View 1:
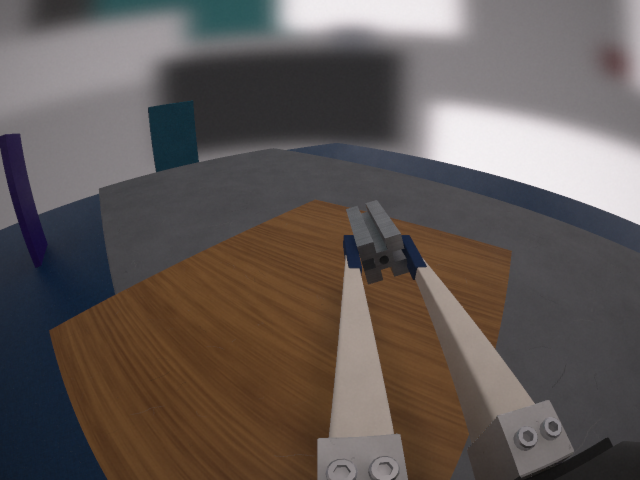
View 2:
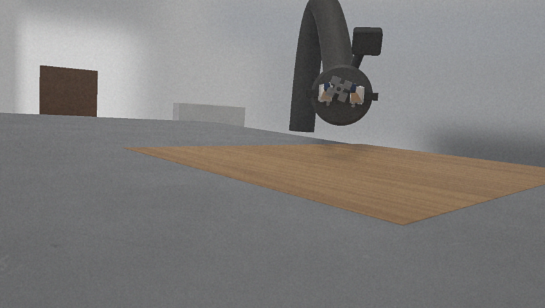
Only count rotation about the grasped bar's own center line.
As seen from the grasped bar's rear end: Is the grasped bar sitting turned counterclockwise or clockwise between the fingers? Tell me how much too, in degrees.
Counterclockwise, 18.0 deg
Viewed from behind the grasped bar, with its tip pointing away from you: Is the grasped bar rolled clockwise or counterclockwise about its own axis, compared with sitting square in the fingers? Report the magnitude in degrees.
Counterclockwise, 18.0 deg
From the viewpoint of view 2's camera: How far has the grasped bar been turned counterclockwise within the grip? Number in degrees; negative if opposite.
-18.0
